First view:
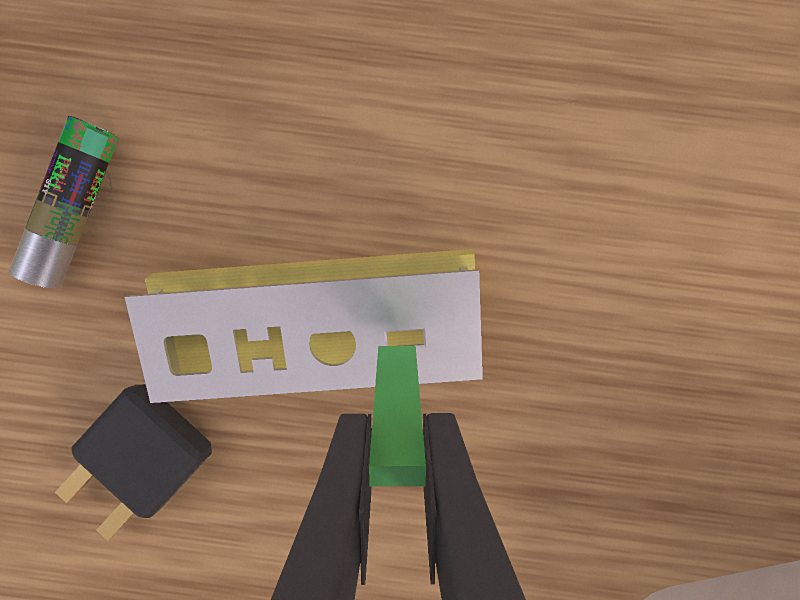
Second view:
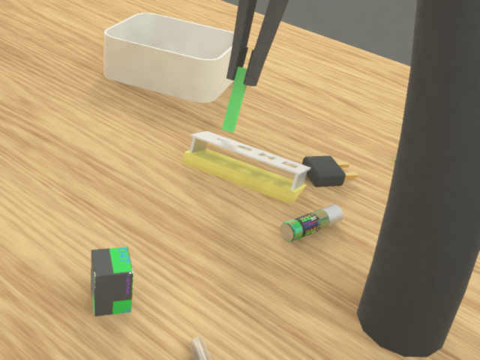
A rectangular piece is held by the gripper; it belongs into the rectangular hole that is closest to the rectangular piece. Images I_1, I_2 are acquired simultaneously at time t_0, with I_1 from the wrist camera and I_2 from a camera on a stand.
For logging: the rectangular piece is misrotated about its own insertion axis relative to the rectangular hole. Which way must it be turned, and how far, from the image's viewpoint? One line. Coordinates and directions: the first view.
counterclockwise 4.2 degrees
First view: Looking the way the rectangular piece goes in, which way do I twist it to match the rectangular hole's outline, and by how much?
Counterclockwise, 4.2°
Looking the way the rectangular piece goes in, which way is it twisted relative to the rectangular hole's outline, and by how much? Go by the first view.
Clockwise, 4.2°
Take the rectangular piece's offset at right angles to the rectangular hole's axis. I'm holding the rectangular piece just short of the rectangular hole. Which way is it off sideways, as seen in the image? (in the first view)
Left.
